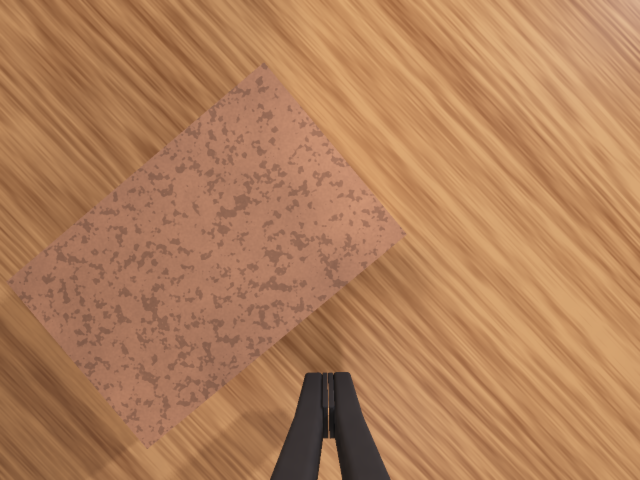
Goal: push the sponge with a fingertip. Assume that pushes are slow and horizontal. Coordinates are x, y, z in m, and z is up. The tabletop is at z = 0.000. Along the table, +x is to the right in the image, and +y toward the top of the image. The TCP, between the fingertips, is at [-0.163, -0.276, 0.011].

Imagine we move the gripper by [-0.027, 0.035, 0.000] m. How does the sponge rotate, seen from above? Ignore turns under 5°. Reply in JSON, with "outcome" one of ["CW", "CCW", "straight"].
{"outcome": "straight"}
